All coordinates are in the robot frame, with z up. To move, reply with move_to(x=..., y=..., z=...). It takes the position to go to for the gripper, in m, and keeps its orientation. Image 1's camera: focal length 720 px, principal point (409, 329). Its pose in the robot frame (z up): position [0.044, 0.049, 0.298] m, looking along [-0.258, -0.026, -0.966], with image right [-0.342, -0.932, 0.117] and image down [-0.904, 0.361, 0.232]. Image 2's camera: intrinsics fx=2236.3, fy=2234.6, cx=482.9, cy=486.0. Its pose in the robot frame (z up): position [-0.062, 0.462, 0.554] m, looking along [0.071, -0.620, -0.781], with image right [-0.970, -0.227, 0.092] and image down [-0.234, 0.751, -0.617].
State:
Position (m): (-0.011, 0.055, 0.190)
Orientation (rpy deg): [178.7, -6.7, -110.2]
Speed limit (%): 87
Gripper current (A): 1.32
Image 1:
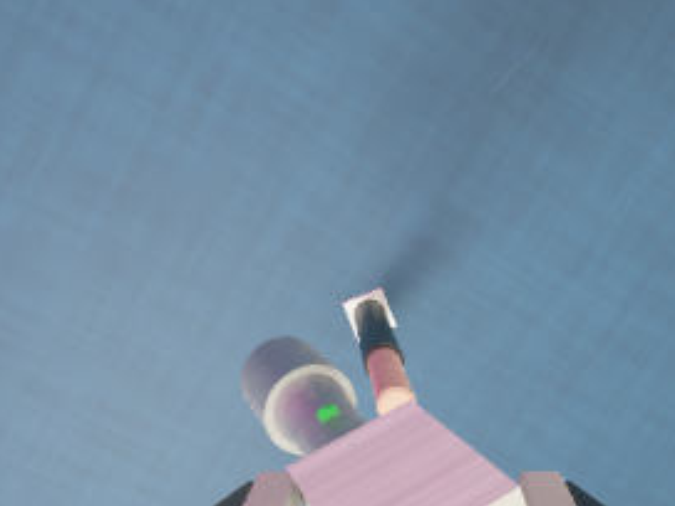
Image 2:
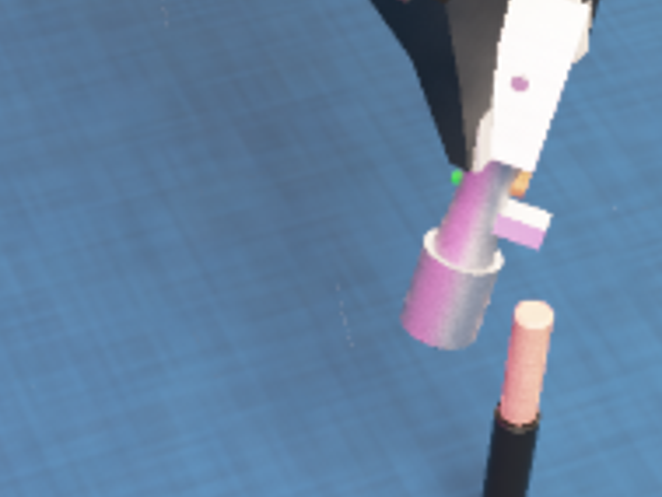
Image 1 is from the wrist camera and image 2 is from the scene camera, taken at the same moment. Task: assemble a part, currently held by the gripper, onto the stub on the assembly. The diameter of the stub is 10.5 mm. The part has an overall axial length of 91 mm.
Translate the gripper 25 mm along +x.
move_to(x=0.014, y=0.055, z=0.190)
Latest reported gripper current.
1.32 A
